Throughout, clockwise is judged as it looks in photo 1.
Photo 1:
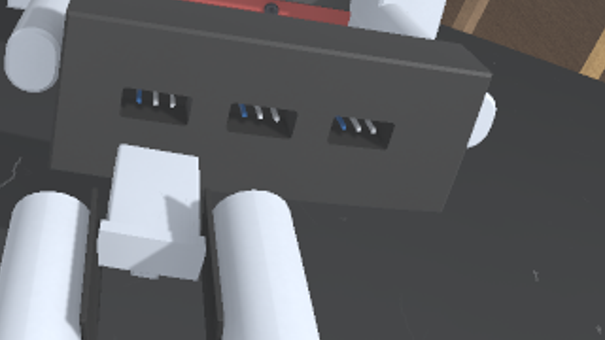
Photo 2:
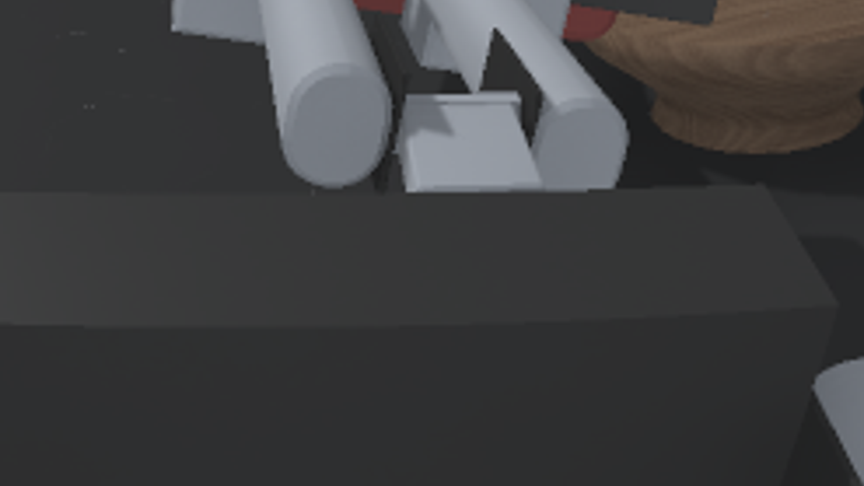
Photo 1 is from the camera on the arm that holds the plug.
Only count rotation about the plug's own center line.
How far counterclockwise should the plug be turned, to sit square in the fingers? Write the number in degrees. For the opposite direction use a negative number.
10.6
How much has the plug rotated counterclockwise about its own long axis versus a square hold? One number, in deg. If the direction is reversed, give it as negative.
-10.6
